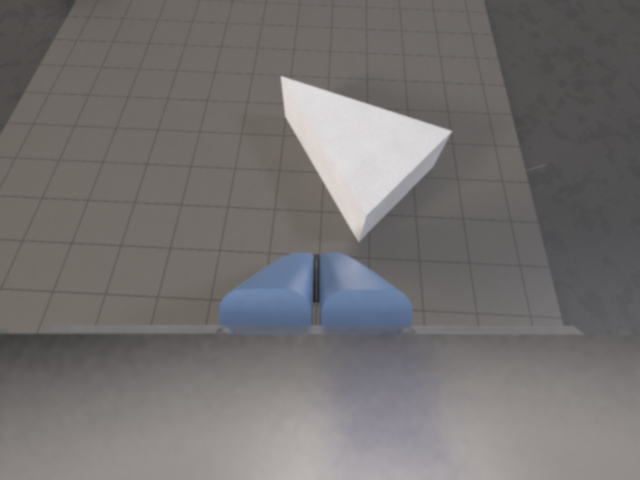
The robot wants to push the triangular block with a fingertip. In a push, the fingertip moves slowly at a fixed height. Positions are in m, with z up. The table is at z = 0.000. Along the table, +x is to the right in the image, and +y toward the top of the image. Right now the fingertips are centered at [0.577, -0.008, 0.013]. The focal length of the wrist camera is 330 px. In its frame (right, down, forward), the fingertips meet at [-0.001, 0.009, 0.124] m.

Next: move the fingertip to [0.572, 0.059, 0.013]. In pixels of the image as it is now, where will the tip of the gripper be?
[306, 125]

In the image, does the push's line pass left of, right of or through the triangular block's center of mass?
Left of it

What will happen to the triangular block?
It slides, and turns clockwise by about 15° (seen from above).
